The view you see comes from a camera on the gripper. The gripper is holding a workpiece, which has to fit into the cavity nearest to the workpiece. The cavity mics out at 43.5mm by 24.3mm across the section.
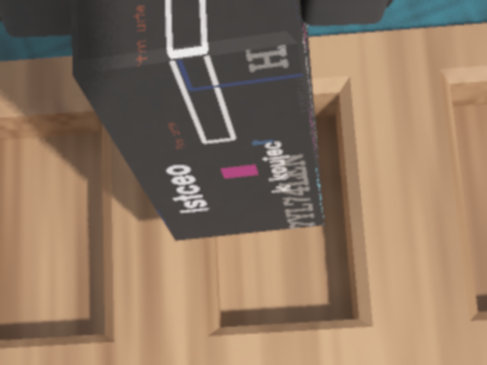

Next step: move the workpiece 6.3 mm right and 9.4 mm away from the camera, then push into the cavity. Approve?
No. That move goes the wrong way. Tilt the workpiece's top 6 degrees right, pivoting on its bottom. Shift the workpiece 6.3 mm right and 9.4 mm toward the camera. Then guide it straight in.

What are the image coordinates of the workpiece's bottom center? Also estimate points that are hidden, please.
[242, 113]

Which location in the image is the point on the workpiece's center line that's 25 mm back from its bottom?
[216, 25]

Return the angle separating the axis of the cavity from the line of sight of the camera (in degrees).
23 degrees

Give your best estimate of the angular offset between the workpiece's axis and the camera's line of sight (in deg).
29 degrees

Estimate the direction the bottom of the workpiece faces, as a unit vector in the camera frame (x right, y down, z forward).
[0.18, 0.24, 0.95]

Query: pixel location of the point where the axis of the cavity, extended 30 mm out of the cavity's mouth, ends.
[283, 121]

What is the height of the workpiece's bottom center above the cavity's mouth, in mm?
15.5 mm

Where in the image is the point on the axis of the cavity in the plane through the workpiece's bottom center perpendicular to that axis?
[282, 164]

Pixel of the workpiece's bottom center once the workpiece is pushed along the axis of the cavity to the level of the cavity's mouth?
[244, 154]
